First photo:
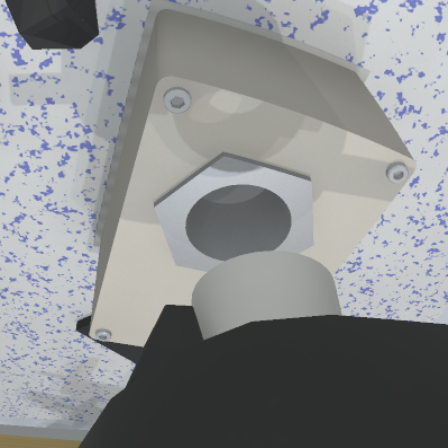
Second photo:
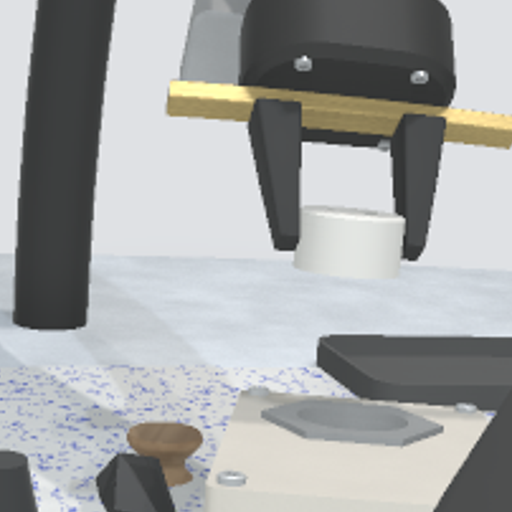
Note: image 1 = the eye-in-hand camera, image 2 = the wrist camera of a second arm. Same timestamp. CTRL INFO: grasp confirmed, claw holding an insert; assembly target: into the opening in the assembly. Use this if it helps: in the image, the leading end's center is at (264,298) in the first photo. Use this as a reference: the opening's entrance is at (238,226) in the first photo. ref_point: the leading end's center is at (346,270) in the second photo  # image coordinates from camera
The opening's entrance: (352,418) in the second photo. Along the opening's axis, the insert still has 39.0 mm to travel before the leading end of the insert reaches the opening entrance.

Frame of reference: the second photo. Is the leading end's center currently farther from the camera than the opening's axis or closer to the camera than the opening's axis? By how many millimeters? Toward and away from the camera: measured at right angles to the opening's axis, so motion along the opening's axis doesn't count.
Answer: 16.4 mm farther

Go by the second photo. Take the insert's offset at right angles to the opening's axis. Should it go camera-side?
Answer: Yes.

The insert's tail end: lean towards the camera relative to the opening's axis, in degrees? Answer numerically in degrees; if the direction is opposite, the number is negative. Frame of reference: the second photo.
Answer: 2

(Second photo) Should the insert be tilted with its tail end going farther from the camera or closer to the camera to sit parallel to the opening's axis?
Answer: Farther

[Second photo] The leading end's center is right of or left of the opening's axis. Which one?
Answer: Left
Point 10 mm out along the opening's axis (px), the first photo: (242,251)
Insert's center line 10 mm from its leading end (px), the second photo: (349,235)
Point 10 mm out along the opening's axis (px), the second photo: (356,382)
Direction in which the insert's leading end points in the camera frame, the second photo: [-0.11, 0.95, 0.28]
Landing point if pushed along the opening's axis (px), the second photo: (333,404)
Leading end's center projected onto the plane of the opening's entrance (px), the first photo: (243,178)

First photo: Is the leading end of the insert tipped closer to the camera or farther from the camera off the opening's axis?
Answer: Closer

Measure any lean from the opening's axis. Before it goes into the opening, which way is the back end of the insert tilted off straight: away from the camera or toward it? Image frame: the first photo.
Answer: The back end is tilted 2° away from the camera.
